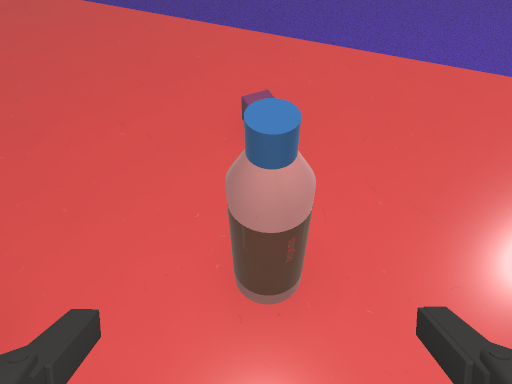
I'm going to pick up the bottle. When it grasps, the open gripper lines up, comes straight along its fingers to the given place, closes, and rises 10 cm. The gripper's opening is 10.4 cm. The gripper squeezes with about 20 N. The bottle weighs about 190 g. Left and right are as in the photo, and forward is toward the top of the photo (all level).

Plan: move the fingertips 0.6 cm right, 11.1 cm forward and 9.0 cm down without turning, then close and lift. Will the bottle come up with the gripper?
Yes

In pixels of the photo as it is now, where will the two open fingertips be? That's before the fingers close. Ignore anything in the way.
[191, 217] and [342, 215]

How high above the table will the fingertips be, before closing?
5.9 cm
